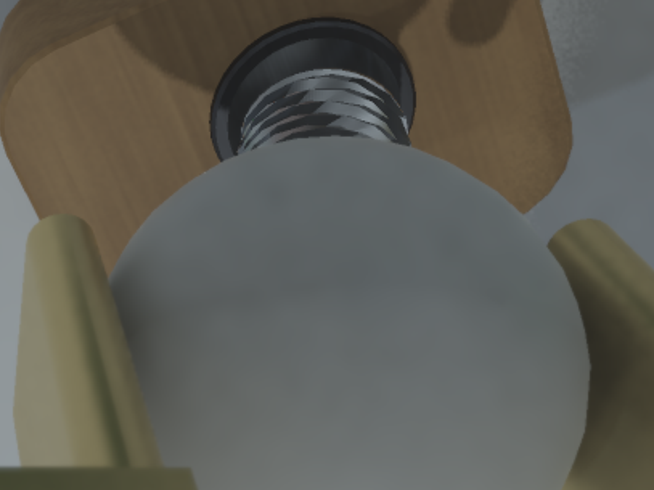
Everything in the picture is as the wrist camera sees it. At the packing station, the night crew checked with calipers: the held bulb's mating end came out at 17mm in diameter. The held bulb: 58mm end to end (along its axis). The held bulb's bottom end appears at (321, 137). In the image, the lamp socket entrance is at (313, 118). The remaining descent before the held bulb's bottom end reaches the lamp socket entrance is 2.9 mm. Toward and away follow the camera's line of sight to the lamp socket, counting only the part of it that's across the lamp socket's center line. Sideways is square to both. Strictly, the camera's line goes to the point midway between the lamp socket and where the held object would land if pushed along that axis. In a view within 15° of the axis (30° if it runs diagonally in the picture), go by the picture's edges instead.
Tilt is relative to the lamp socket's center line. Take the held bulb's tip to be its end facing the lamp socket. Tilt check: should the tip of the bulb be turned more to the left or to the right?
left
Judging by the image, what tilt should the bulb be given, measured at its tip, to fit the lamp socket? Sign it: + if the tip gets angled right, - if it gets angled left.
-12°
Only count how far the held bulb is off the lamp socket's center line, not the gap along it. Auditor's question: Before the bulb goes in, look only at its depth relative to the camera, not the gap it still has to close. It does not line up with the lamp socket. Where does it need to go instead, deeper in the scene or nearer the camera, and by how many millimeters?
Nearer the camera, 0.9 mm
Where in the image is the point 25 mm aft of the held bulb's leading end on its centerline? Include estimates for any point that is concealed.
(323, 274)
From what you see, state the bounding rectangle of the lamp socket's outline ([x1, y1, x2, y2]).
[227, 38, 400, 193]
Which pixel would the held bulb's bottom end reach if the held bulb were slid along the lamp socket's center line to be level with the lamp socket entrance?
(315, 125)
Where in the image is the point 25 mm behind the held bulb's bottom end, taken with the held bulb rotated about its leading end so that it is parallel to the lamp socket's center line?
(385, 261)
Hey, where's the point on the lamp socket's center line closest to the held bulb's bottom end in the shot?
(319, 130)
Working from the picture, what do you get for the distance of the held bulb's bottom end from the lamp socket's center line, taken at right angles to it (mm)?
0.9
